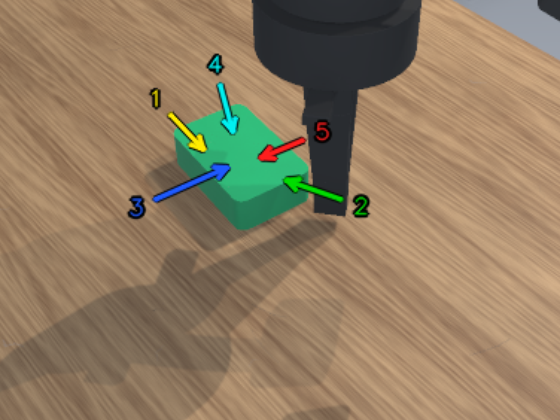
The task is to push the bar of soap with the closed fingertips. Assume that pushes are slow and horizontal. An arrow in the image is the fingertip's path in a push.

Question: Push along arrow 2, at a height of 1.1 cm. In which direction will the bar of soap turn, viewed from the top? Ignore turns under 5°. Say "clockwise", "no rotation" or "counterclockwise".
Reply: no rotation
